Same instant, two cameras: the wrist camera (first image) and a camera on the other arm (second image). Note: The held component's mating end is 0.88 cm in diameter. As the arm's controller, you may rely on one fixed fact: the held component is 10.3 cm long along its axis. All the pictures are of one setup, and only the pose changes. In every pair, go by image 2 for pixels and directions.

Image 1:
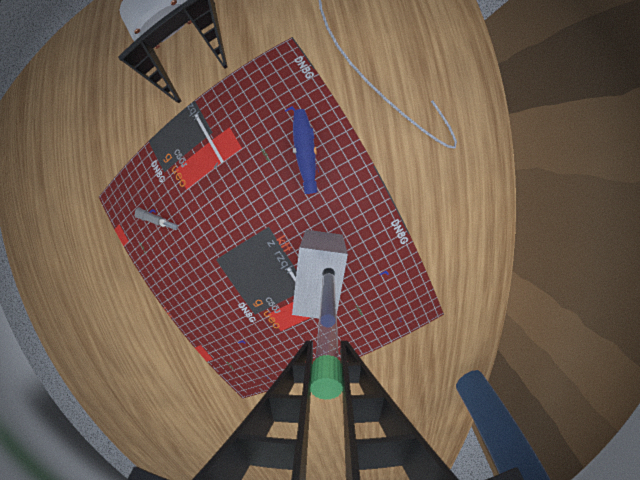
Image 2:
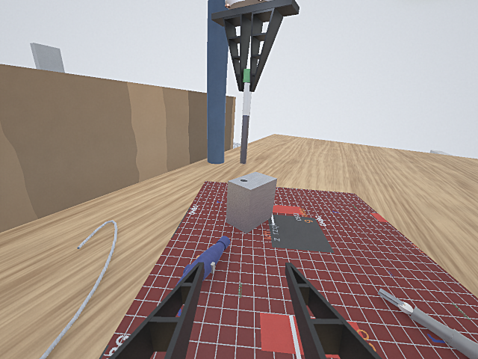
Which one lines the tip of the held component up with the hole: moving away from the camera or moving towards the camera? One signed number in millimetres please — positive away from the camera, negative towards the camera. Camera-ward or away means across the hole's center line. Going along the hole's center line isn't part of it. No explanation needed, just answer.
+5.6
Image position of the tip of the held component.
[242, 163]
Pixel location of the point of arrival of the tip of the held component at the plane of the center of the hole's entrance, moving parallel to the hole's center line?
[241, 181]

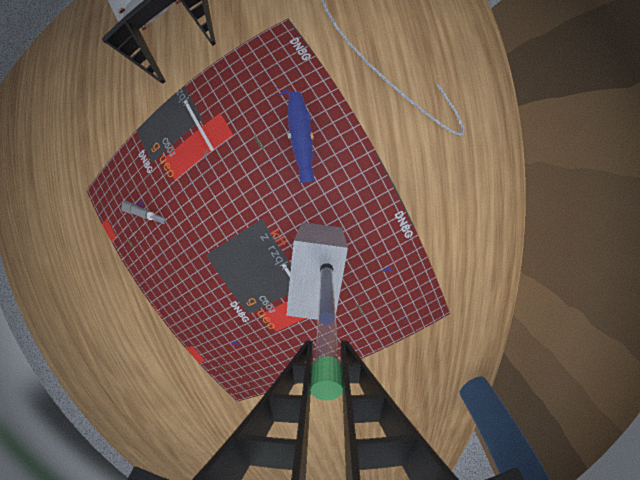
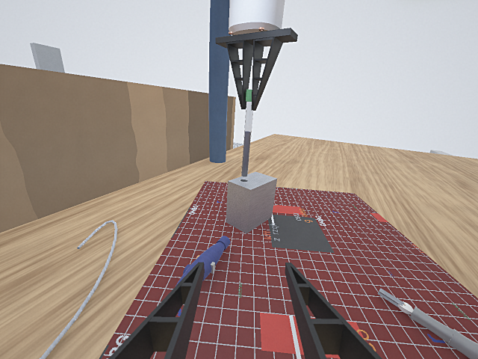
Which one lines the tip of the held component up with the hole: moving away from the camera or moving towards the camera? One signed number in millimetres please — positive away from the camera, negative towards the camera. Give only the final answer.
0.0
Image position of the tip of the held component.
[244, 176]
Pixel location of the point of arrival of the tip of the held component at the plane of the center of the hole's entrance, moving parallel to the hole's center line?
[244, 180]
